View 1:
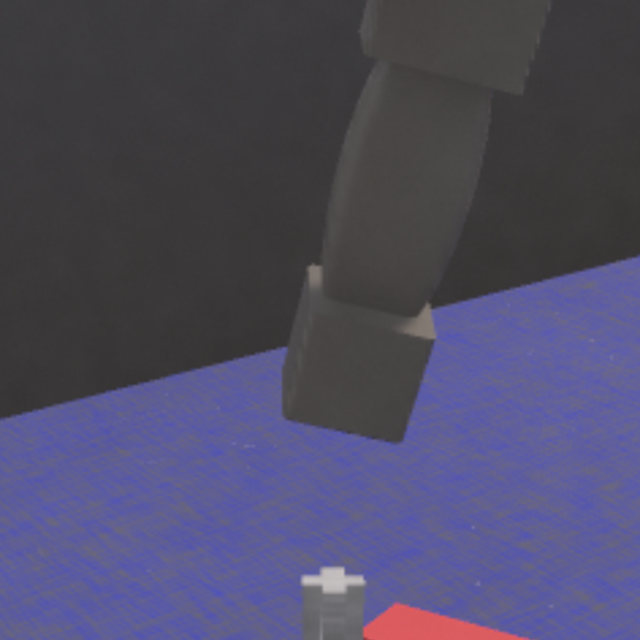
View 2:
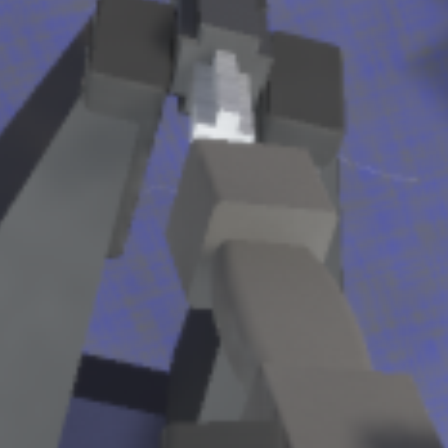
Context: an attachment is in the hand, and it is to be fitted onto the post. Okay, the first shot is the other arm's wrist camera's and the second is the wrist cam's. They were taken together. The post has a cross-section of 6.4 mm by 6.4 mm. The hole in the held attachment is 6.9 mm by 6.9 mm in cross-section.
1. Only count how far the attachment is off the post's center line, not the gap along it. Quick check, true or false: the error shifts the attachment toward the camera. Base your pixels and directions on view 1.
False

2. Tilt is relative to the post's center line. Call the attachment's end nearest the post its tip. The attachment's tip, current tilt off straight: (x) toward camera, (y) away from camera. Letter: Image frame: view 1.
y

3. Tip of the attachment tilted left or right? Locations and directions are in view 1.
Left

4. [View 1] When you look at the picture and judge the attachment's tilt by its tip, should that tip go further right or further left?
The tip should go further right.
